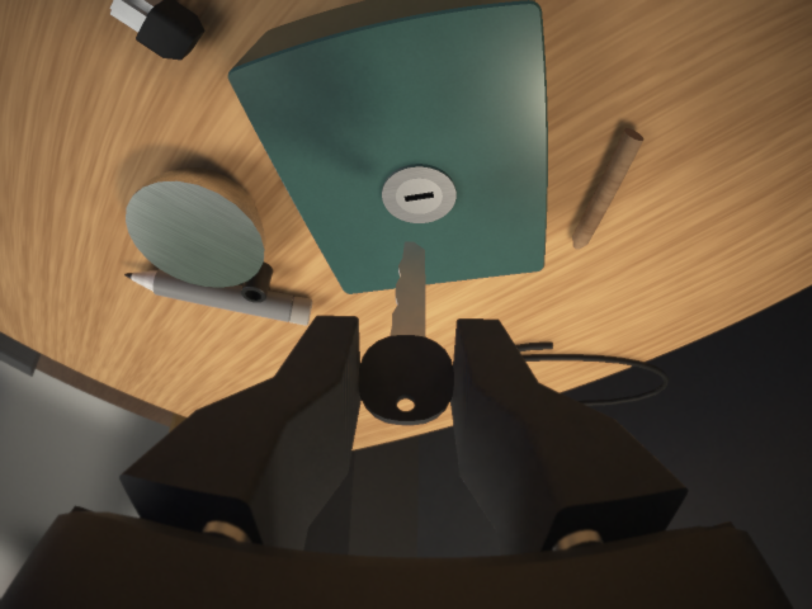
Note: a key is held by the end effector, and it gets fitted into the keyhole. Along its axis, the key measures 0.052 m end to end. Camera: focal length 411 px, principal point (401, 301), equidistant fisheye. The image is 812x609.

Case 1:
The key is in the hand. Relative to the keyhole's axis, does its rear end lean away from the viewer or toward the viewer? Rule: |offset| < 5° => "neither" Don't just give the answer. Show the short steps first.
Tip at (409, 244)
50 mm back along its center line: (405, 414)
If it were straight, that would be at (405, 414)
The difference has a component of 0.0 px away from the viewer
At about 1.54 px/mm, that's 0.0 / 1.54 = 0.0 mm
Its rear end leans asin(0.0 / 50) = 0° that way
Answer: neither

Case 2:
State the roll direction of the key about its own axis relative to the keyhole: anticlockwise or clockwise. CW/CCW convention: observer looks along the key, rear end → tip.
clockwise

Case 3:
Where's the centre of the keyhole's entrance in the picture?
(419, 196)

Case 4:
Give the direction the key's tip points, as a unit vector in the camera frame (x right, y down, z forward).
[0.03, -0.82, 0.58]

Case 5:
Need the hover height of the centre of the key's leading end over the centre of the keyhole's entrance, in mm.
20.2 mm

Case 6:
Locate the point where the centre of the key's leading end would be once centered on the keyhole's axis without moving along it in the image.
(419, 242)
